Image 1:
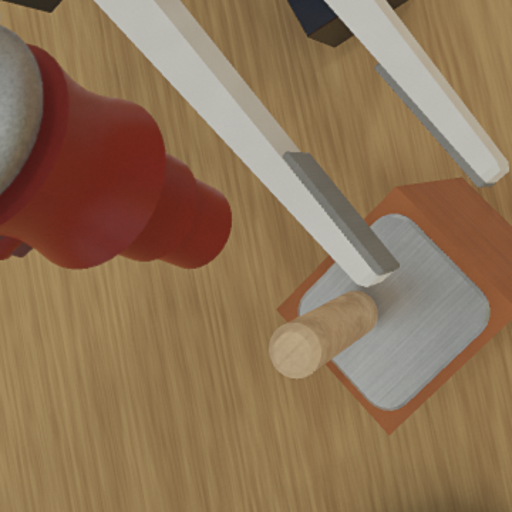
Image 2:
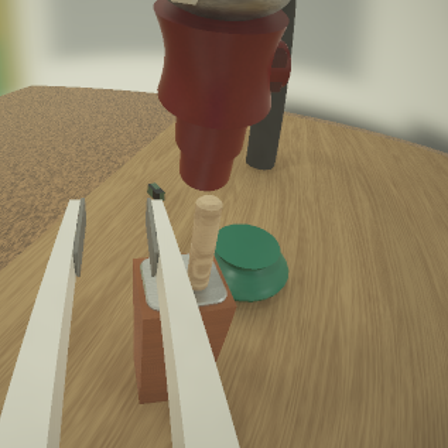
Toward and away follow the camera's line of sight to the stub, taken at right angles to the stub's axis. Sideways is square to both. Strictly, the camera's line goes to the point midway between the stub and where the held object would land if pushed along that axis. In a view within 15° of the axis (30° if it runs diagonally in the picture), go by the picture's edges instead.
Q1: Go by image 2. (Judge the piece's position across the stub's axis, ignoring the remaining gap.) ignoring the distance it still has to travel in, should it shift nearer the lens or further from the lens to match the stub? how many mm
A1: further from the lens, 30.4 mm
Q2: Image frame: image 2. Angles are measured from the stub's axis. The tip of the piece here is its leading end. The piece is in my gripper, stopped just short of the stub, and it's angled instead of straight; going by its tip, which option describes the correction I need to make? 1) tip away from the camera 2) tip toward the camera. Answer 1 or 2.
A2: 2
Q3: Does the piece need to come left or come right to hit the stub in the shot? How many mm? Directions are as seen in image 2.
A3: Right, 3.1 mm
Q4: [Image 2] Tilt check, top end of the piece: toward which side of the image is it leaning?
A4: Right
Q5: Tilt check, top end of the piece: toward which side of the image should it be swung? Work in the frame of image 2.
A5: Left
